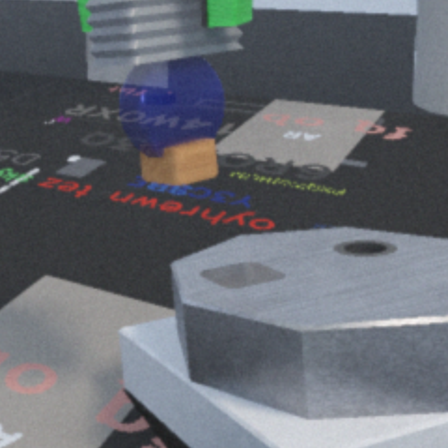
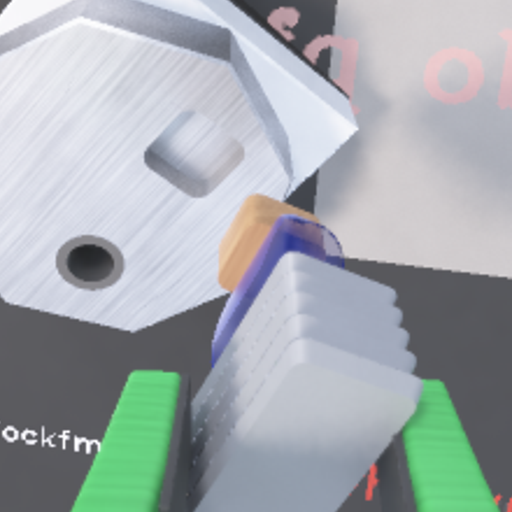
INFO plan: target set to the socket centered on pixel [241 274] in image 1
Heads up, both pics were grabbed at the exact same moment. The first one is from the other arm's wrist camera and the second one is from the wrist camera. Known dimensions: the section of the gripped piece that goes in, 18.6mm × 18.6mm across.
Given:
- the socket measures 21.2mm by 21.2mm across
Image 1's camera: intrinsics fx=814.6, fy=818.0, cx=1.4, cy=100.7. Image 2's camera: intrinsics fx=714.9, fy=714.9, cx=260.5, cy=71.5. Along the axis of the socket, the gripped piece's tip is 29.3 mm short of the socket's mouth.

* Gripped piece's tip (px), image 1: (180, 178)
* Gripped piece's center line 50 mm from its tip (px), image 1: (164, 21)
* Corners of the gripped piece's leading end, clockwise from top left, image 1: (140, 180), (180, 170), (220, 175), (179, 186)
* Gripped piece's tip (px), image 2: (269, 233)
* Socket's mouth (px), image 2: (194, 155)
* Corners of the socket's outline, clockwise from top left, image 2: (188, 103), (252, 151), (199, 203), (136, 159)
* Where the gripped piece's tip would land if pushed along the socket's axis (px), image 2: (264, 165)
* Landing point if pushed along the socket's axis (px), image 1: (188, 267)
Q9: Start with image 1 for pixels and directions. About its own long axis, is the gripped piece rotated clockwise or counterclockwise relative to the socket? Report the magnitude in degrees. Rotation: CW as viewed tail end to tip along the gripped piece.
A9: Counterclockwise, 15°
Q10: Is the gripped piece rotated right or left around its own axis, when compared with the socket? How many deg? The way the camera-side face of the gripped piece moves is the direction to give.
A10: Right, 15°
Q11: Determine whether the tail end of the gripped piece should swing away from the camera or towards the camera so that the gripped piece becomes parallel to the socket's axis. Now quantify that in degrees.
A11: 0°
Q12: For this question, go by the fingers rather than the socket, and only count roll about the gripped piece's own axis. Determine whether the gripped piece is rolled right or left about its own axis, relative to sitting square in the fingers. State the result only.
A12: Left
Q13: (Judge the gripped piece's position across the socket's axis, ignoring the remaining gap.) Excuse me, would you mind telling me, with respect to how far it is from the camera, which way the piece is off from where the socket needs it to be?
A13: Too far from the camera
